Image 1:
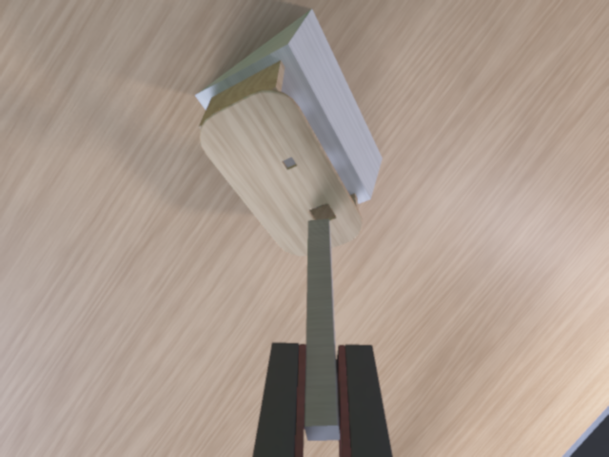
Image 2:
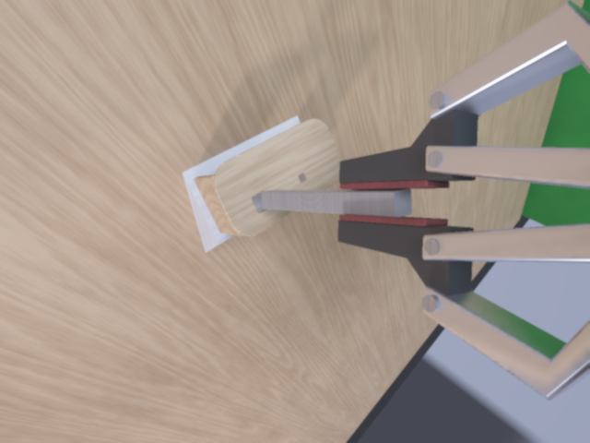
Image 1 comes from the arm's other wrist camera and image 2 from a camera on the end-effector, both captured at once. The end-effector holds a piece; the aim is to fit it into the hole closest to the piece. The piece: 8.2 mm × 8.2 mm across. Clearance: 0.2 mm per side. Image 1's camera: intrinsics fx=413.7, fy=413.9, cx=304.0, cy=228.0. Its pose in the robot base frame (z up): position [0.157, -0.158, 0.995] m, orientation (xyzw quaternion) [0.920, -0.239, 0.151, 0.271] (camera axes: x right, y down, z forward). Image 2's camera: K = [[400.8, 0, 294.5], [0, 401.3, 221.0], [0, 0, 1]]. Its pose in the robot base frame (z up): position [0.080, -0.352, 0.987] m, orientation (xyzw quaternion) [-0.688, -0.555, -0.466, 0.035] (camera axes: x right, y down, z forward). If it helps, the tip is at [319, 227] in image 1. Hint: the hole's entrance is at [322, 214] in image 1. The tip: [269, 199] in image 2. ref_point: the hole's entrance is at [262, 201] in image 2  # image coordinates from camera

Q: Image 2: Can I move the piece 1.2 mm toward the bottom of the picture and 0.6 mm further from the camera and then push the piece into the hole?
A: No. Roll the piece 22° anticlockwise, as seen from its tail end. Then make that move, and slide it straight in.
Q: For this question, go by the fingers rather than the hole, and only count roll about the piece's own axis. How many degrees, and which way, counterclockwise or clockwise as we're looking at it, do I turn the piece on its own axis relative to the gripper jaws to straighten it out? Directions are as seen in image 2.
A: 7 degrees clockwise
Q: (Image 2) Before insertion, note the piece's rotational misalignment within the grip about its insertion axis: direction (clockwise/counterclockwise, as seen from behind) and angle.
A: Counterclockwise, 7°
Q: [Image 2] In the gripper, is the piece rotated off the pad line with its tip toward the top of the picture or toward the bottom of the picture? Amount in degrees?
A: 0°
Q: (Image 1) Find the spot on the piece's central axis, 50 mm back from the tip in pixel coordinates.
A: [321, 338]
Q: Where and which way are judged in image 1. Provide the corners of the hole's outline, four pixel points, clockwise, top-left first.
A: [307, 210], [327, 203], [336, 218], [317, 225]
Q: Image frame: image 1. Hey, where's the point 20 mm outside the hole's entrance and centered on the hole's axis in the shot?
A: [322, 250]
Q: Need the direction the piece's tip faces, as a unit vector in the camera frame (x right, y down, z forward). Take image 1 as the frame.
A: [0.02, -0.65, 0.76]
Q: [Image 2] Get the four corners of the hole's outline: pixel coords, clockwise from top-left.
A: [251, 197], [265, 189], [272, 205], [258, 213]
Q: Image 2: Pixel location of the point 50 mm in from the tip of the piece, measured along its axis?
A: [342, 201]
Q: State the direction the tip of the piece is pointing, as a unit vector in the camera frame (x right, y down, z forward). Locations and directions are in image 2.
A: [-0.59, -0.06, 0.80]
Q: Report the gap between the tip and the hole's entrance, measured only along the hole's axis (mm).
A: 7.3 mm
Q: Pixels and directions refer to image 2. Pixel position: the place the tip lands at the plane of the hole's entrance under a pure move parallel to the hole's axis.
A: [261, 199]
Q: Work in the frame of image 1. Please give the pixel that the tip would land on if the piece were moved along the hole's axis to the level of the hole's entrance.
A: [319, 215]
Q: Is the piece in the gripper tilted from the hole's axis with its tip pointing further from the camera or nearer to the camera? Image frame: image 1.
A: further
